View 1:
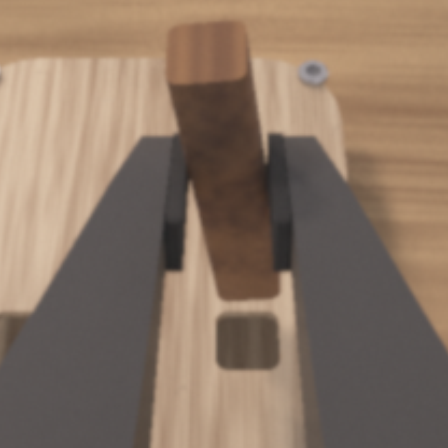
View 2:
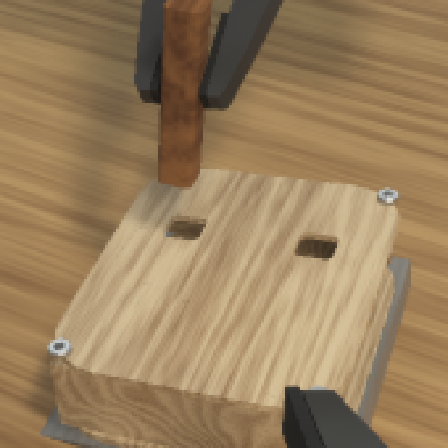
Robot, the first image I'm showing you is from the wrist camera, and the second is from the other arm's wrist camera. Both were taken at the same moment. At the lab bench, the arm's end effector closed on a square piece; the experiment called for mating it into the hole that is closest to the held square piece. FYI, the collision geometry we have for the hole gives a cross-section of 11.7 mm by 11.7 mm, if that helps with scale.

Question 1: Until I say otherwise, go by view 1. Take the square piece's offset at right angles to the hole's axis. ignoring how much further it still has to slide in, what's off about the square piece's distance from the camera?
it's too far
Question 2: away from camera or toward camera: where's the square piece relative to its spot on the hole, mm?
away from camera, 1.9 mm
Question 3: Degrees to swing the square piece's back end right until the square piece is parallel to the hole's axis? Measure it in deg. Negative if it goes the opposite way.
7
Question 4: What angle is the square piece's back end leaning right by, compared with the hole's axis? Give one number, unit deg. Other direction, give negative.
-7
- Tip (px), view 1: (248, 272)
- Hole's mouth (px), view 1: (247, 340)
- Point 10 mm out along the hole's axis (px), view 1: (248, 312)
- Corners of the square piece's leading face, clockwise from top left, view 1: (217, 246), (279, 243), (281, 298), (216, 302)
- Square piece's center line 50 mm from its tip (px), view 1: (211, 79)
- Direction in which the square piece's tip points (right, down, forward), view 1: [0.11, 0.67, 0.73]
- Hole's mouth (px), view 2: (185, 227)
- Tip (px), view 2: (178, 176)
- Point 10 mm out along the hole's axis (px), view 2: (183, 200)
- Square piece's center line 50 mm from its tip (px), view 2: (187, 21)
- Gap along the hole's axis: 20.0 mm
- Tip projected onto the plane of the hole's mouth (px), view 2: (183, 231)
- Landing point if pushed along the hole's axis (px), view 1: (247, 330)
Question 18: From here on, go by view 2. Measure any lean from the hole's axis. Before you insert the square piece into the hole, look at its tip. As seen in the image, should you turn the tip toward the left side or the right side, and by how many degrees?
The right side, 6 degrees
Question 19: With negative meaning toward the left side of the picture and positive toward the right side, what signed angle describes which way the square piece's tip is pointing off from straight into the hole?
-6°
